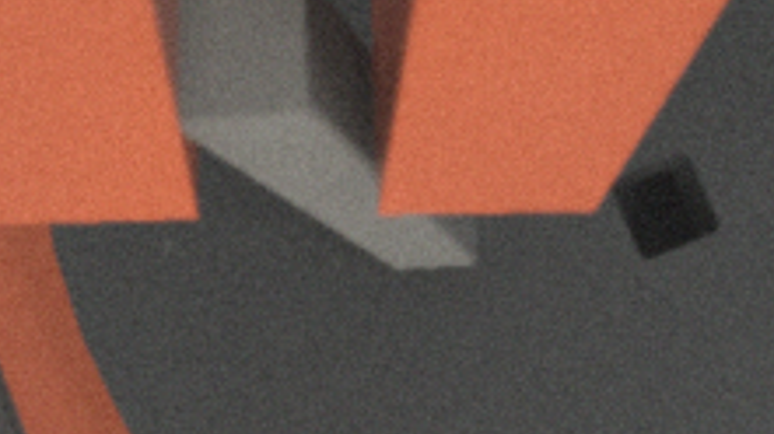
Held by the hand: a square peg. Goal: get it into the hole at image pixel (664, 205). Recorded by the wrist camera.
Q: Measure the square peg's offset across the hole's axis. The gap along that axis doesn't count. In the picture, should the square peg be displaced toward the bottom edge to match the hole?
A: No

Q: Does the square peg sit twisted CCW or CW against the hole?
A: It sits twisted 21° CW.

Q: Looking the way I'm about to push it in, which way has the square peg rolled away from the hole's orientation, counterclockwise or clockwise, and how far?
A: Clockwise, 21°.

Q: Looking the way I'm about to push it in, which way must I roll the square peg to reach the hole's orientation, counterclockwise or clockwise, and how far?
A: Counterclockwise, 21°.

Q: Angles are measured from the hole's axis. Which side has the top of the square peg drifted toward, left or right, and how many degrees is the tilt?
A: Left, 12°

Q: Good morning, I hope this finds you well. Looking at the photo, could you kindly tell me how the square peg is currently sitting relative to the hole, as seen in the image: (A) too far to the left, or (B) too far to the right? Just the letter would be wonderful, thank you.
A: A

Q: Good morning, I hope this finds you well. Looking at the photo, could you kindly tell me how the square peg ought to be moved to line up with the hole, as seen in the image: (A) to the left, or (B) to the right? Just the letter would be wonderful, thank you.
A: B

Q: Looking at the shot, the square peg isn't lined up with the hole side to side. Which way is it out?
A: Left

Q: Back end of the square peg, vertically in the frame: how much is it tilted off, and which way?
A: 4°, down

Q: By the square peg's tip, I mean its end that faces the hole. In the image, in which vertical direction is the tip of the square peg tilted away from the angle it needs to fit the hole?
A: Up
